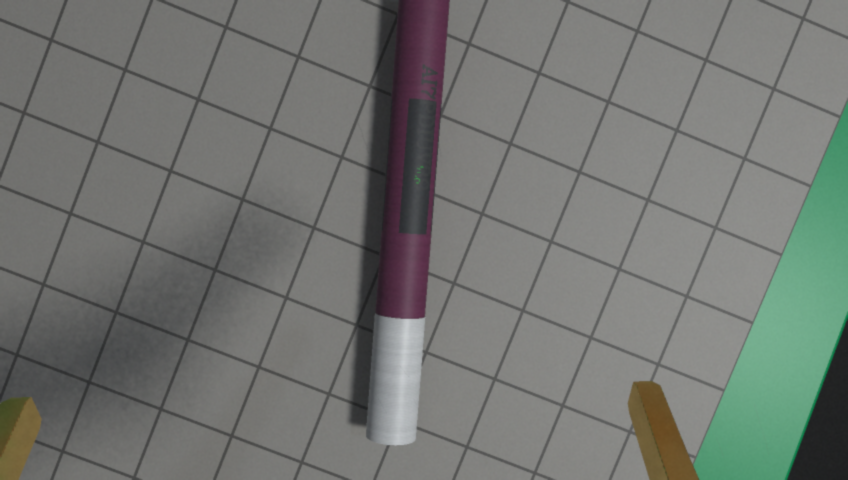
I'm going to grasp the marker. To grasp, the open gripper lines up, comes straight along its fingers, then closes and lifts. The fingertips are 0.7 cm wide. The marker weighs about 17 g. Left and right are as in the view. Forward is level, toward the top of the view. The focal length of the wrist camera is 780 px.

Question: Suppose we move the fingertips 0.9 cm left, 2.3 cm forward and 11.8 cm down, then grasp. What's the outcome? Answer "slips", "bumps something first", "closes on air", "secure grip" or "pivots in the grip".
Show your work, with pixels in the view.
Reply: Open fingertips: (178, 230) and (490, 224)
Their height above the table: 1.0 cm
Way in: clear.
The fingers overlap it by 1.0 cm from their tips.
Width at the pads: 1.6 cm
Once gripped, the pads press on it about 20° from head-on.
Weight: about 17 g
Center of mass: (407, 222)
The pads can hold that.
Answer: secure grip

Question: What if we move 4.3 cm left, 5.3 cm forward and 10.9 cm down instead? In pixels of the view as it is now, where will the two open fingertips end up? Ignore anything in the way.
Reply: (52, 132) and (383, 127)

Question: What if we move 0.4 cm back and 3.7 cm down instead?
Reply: (117, 376) and (578, 364)

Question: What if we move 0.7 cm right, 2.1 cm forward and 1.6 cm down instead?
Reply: (110, 268) and (642, 257)

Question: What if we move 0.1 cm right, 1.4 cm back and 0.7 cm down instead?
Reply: (62, 475) and (621, 458)

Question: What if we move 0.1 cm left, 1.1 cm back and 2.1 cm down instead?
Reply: (82, 436) and (591, 422)
